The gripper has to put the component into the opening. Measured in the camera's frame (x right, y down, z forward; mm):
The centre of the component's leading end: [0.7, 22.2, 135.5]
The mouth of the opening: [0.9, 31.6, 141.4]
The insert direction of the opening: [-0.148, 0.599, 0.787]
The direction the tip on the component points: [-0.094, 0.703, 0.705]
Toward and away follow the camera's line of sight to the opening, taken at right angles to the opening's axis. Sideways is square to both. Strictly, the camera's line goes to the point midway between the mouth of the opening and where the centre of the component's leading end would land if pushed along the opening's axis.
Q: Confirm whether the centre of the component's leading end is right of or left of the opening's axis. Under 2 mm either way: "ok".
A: left
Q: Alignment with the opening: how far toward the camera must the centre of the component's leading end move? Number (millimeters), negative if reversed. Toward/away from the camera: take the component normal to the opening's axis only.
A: +3.2
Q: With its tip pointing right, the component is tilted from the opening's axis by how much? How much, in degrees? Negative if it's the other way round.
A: +5.2
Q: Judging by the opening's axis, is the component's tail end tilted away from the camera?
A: yes
